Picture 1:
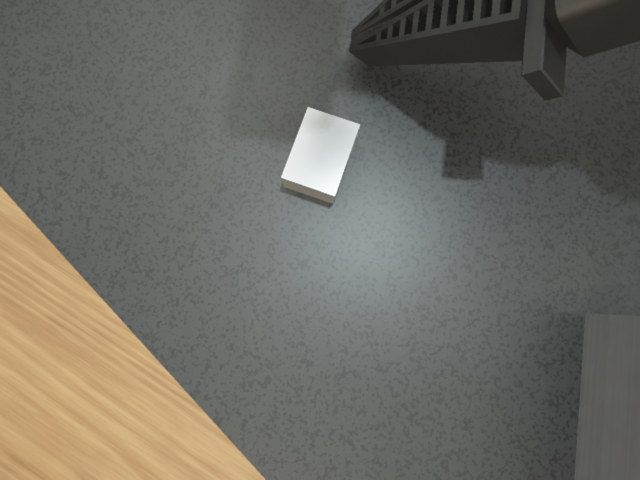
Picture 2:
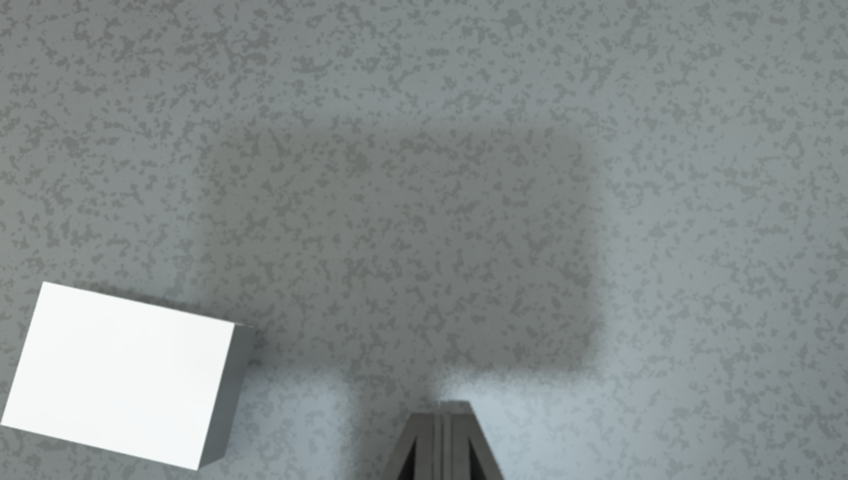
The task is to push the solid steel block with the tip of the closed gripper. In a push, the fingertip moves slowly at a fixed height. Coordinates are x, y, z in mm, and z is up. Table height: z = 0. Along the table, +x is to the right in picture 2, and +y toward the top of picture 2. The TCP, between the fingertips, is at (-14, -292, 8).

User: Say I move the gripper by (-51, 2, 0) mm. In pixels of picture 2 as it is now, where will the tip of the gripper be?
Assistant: (148, 427)

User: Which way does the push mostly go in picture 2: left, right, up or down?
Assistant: left

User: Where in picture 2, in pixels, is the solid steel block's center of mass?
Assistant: (137, 372)

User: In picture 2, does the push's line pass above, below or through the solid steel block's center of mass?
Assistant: Below it

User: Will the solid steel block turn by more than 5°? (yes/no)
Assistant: yes

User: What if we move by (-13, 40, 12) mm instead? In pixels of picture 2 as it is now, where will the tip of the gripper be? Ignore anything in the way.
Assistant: (363, 194)

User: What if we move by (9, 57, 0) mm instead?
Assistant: (490, 119)
